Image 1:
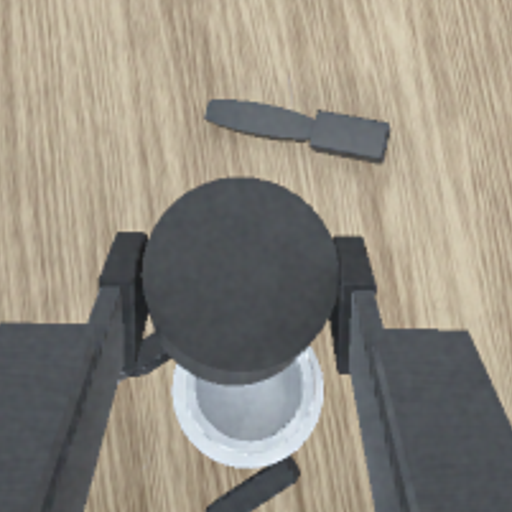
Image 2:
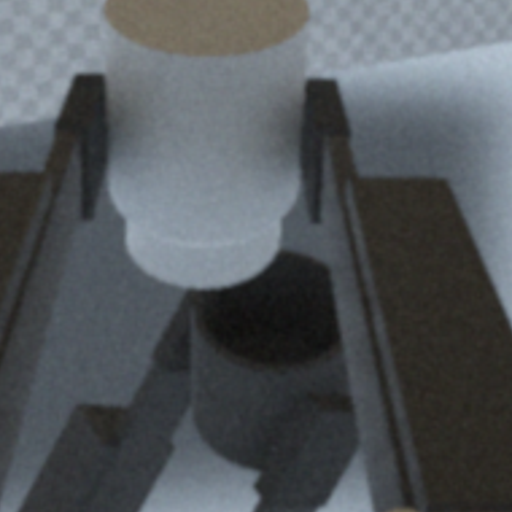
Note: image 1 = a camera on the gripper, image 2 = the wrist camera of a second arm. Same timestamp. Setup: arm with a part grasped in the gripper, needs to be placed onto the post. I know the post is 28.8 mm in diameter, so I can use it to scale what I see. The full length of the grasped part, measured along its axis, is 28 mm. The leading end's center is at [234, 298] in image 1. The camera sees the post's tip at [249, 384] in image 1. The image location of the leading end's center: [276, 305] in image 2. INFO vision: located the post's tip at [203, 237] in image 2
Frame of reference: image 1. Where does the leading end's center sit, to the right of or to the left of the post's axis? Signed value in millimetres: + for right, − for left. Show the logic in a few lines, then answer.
Leading end at [234, 298], post at [249, 384]
Gap along the axis ≈ 21.4 mm
Pushed straight on, it lands at [233, 313]
Its miss has a component of 16.5 px left
Scale that way ≈ 4.57 px/mm
Offset = 16.5 / 4.57 = 3.6 mm
So: -3.6

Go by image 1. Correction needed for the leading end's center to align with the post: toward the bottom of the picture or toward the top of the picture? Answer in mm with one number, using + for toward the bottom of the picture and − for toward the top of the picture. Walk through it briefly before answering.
Leading end at [234, 298], post at [249, 384]
Gap along the axis ≈ 21.4 mm
Pushed straight on, it lands at [233, 313]
Its miss has a component of 71.0 px toward the top of the picture
Scale that way ≈ 4.65 px/mm
Offset = 71.0 / 4.65 = 15.3 mm
So: 15.3

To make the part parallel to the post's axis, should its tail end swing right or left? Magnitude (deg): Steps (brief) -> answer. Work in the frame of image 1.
Leading end at [234, 298]
20 mm back along its center line: [239, 279]
If it were straight, that would be at [235, 281]
The difference has a component of 3.2 px right
At about 5.55 px/mm, that's 3.2 / 5.55 = 0.6 mm
Its tail end leans asin(0.6 / 20) = 2° that way, so its leading end points left
So: 2° left
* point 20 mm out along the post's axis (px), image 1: [252, 377]
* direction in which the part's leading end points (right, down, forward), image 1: [-0.06, 0.31, 0.95]
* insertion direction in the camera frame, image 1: [-0.03, 0.30, 0.95]
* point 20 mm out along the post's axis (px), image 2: [201, 317]
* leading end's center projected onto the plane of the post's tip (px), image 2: [280, 221]
